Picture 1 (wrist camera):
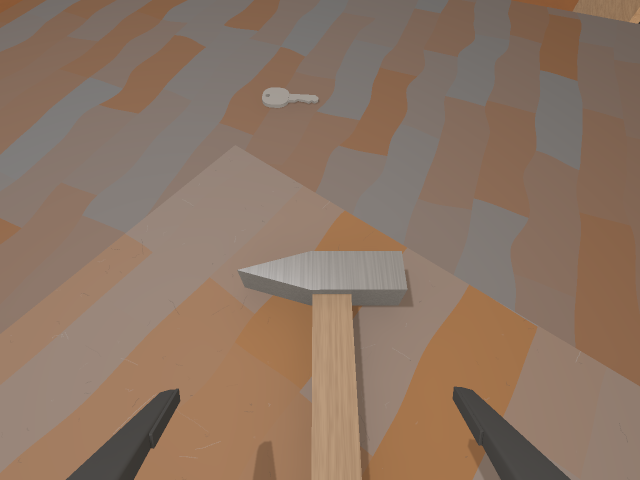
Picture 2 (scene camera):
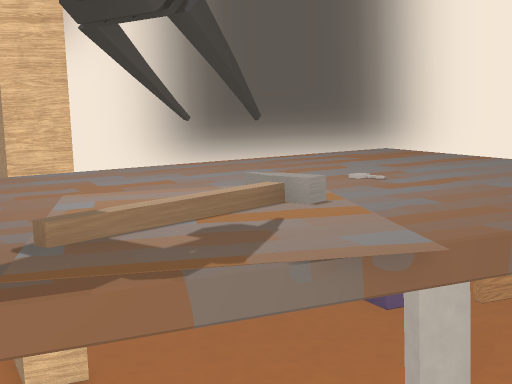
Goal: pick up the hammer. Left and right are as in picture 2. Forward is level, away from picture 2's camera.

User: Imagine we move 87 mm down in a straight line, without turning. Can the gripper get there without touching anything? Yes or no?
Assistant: No
